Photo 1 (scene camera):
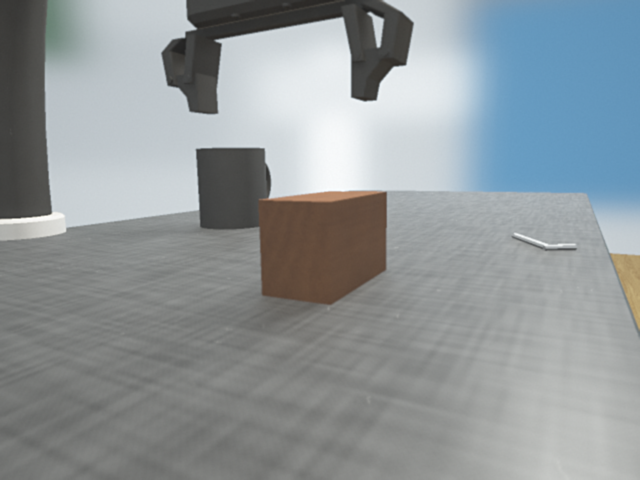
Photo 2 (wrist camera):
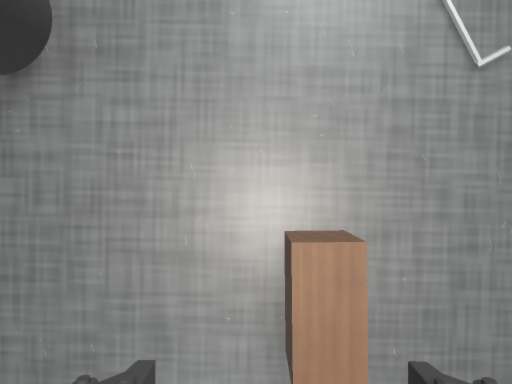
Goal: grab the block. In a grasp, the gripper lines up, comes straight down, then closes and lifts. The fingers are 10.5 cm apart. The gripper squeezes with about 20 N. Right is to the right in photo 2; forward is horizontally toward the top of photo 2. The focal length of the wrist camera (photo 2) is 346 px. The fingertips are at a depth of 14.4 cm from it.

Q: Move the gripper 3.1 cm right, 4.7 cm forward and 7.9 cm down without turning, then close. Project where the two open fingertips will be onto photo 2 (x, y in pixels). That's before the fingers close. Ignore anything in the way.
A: [239, 242] and [403, 242]

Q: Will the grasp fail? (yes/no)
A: no
